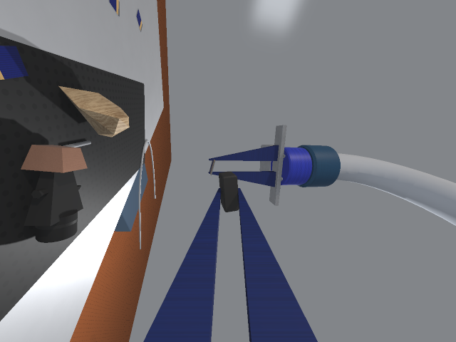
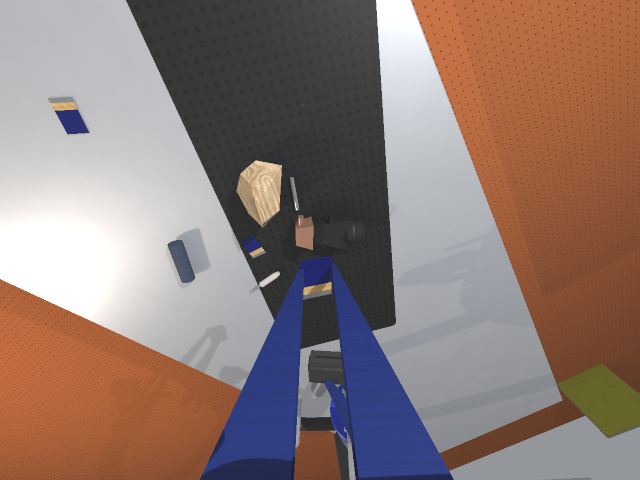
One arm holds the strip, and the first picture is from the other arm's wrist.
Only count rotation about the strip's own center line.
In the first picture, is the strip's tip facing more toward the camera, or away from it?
Toward
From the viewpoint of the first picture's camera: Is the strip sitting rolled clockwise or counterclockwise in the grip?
Clockwise
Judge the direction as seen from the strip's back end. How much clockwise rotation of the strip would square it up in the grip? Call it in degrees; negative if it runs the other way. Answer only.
14
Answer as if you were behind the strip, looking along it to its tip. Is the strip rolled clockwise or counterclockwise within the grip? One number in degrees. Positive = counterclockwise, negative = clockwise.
14
